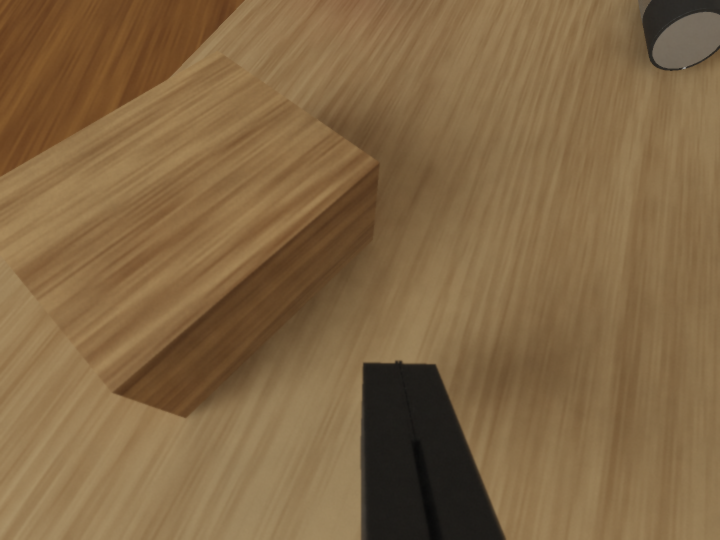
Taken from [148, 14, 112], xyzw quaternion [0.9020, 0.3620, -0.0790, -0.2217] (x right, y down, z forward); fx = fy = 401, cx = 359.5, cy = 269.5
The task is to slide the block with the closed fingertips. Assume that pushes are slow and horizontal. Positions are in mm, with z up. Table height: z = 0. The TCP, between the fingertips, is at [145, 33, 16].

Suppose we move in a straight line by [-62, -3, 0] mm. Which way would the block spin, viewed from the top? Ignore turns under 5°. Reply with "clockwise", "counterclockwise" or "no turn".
no turn

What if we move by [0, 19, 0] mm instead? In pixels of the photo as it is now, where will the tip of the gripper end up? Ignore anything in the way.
[445, 343]
